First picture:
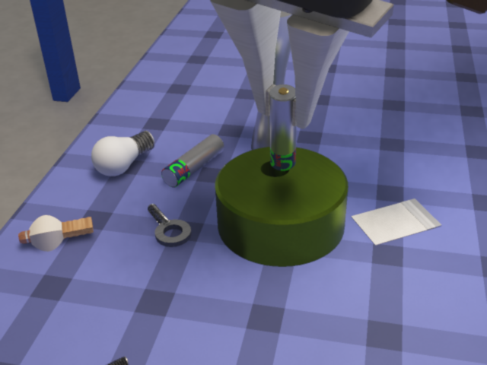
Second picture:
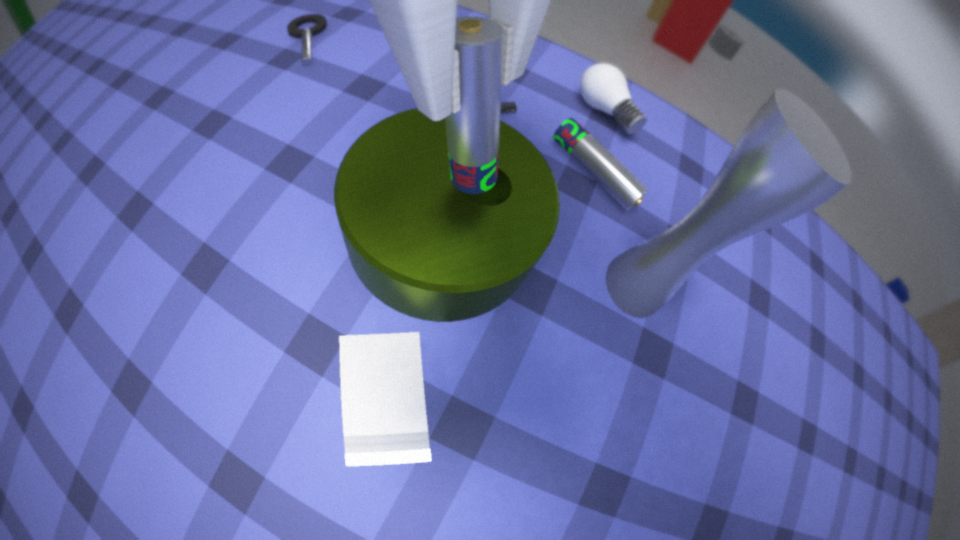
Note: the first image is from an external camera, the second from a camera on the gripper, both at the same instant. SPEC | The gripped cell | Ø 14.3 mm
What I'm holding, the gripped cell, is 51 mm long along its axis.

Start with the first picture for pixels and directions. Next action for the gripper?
Swing the gripped cell's tail end 10° farther from the camera, pivoting on its leading end. Move the gripped cell 0.0045 m left and 0.0043 m farther from the camera. Then slide it straight in.
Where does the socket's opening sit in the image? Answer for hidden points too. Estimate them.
(275, 168)
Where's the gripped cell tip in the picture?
(283, 162)
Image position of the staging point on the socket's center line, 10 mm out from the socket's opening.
(275, 154)
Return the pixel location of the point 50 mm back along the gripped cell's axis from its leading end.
(283, 92)
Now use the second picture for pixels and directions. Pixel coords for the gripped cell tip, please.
(473, 176)
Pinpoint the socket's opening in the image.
(486, 184)
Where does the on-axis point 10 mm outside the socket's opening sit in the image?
(492, 165)
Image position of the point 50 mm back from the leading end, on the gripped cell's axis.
(470, 28)
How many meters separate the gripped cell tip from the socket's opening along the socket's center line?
0.0073 m
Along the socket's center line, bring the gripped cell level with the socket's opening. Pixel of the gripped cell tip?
(470, 190)
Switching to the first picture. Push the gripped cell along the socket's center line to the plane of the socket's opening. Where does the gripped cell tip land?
(282, 172)
